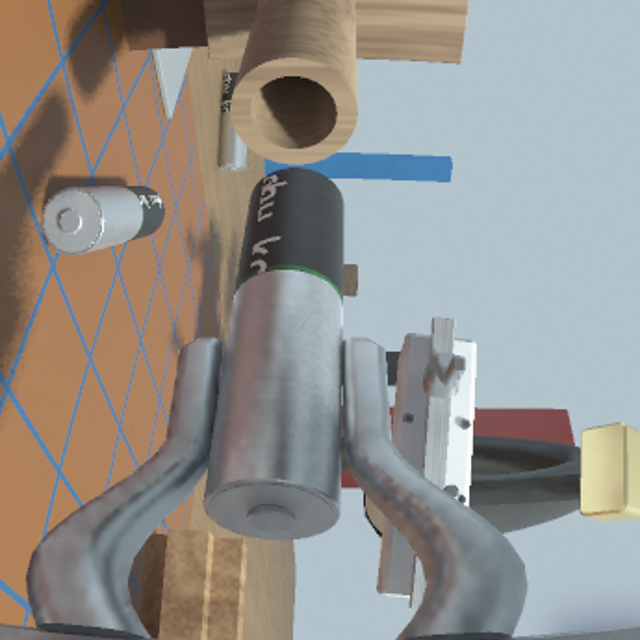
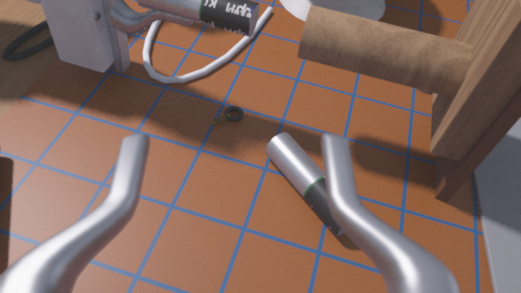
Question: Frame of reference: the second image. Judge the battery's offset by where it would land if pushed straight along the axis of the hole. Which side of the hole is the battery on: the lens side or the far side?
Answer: the lens side
